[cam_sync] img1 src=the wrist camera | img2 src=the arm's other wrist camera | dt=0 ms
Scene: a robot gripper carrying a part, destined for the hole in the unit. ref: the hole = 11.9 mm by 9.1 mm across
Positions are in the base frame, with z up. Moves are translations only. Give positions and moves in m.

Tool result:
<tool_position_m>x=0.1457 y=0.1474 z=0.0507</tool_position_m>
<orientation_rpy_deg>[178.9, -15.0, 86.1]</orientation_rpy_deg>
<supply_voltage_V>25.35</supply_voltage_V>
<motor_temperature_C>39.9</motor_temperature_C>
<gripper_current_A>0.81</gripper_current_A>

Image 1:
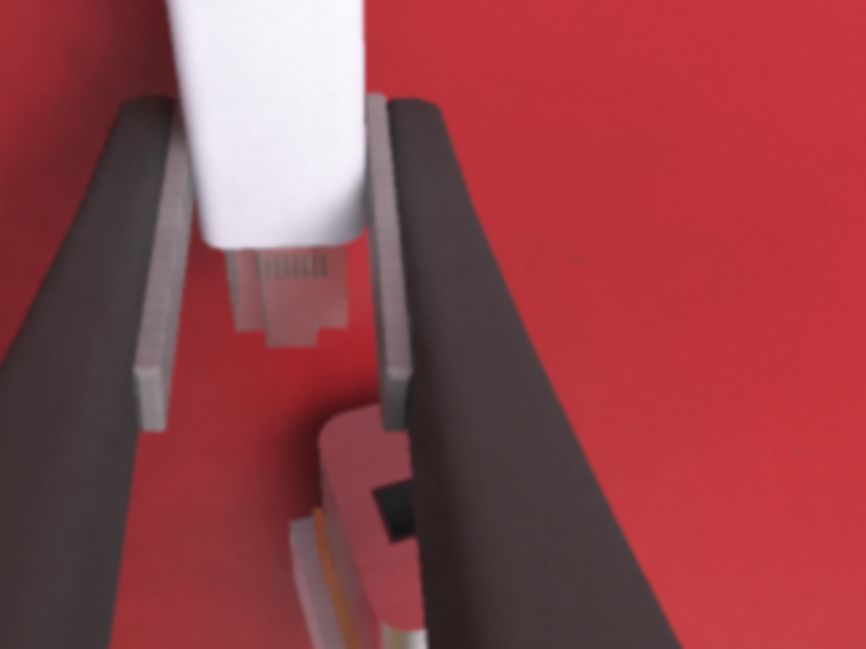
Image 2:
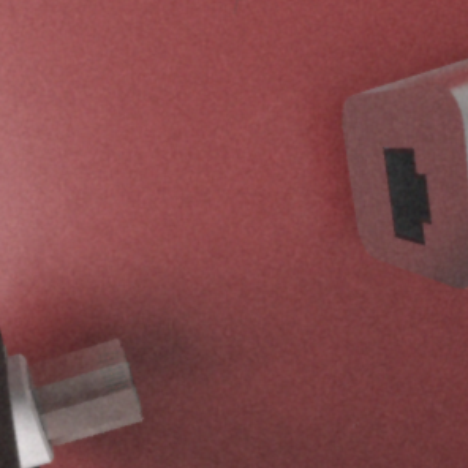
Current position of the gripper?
x=0.1457 y=0.1474 z=0.0507
